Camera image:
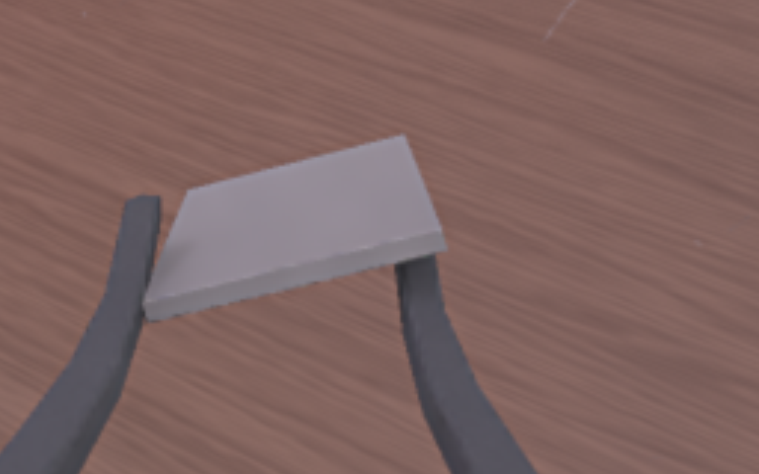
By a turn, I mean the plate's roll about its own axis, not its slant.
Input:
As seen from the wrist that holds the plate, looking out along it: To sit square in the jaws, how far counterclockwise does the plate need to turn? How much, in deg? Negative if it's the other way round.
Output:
-17
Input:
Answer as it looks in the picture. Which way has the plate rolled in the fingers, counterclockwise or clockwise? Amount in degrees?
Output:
17° counterclockwise
